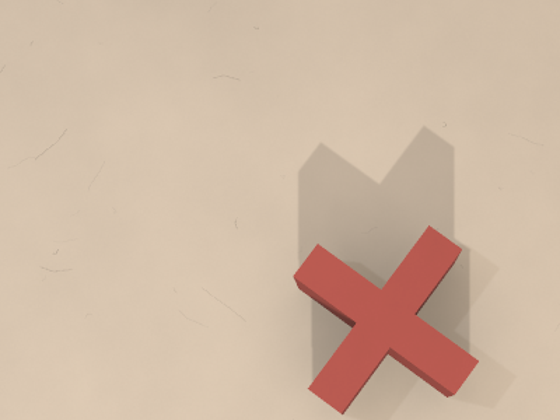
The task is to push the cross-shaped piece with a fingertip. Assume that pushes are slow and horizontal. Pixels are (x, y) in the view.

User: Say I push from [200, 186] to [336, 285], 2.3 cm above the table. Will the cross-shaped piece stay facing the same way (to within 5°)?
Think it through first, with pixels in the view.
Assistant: In the view, it goes mostly right.
The center of mass is at [384, 323].
The push's line passes through the center of mass.
Pushing right, through the center of mass, slides it with almost no turn.
Answer: Yes.
